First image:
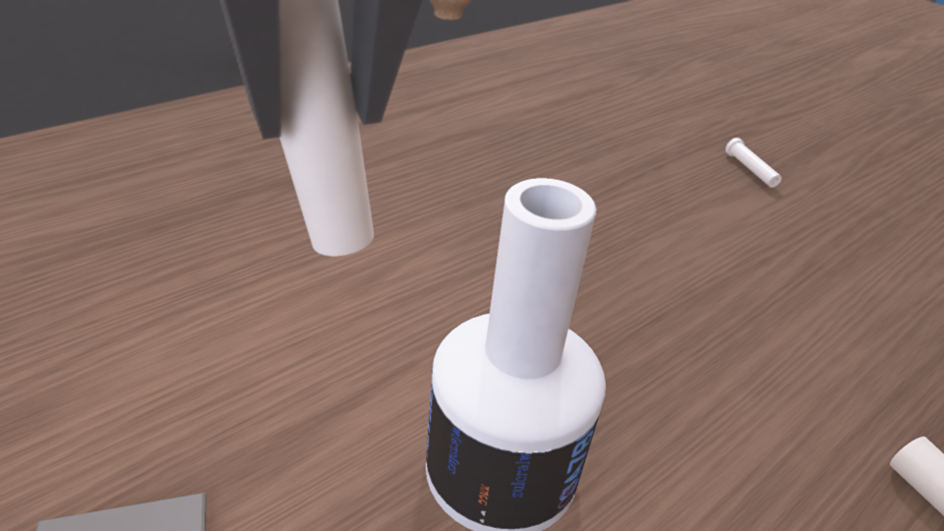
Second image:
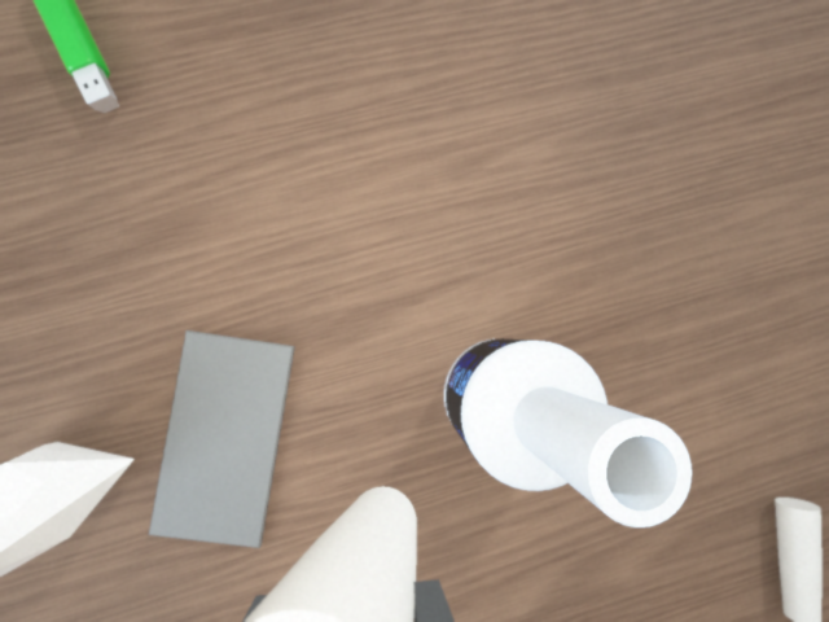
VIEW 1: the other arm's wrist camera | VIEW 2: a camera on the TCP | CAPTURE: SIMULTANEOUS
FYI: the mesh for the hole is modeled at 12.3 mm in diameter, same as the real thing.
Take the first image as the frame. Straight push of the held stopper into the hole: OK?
Not yet. Swing the held stopper's back end 10° right and 5° towards the camera, pivoting on its tip. Move the held stopper 36 mm right and 23 mm away from the camera. Then guide it straight in.
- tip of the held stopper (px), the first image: (343, 239)
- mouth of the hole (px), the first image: (551, 201)
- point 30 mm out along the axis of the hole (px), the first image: (578, 52)
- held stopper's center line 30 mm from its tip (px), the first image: (303, 57)
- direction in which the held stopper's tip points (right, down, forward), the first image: [0.08, 0.83, 0.55]
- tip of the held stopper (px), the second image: (382, 522)
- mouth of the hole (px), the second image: (641, 473)
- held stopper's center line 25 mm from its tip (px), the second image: (348, 603)
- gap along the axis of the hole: 4 mm
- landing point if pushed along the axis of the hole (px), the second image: (382, 511)
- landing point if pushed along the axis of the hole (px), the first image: (343, 257)
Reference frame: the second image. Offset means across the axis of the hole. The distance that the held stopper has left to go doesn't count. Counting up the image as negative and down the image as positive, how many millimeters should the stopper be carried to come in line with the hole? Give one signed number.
-5 mm
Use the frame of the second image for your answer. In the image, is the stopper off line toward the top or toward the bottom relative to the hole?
Toward the bottom
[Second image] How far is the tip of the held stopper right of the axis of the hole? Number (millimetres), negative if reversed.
-43
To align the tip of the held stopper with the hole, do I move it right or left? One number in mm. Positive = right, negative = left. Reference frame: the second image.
43
